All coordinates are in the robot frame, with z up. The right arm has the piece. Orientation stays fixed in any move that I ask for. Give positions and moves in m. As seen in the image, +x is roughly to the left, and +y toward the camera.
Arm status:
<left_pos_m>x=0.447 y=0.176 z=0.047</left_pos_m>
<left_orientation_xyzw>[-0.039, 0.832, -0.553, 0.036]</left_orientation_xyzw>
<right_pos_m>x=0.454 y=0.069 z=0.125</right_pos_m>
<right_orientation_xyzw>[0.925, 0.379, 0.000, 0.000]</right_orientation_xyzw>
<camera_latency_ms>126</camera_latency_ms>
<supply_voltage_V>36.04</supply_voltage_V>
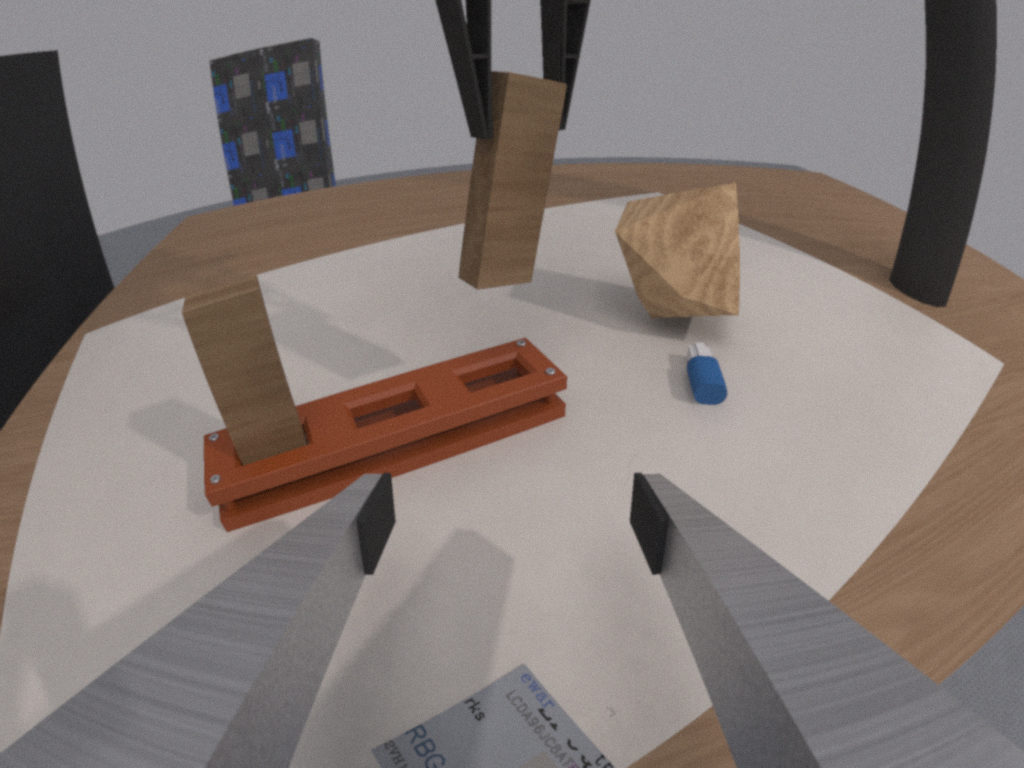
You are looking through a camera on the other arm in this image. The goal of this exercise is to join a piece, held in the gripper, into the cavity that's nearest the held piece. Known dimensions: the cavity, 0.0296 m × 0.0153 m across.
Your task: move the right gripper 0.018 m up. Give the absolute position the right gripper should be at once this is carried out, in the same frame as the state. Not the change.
x=0.454 y=0.069 z=0.143

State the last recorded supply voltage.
36.04 V

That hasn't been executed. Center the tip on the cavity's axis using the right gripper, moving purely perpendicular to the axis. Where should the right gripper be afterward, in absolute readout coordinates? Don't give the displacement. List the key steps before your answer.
Now at x=0.454 y=0.069 z=0.125
Move by x=0.001 y=0.004 z=0.000
x: 0.454 + 0.001 = 0.455
y: 0.069 + 0.004 = 0.073
z: 0.125 + 0.000 = 0.125
Answer: x=0.455 y=0.073 z=0.125
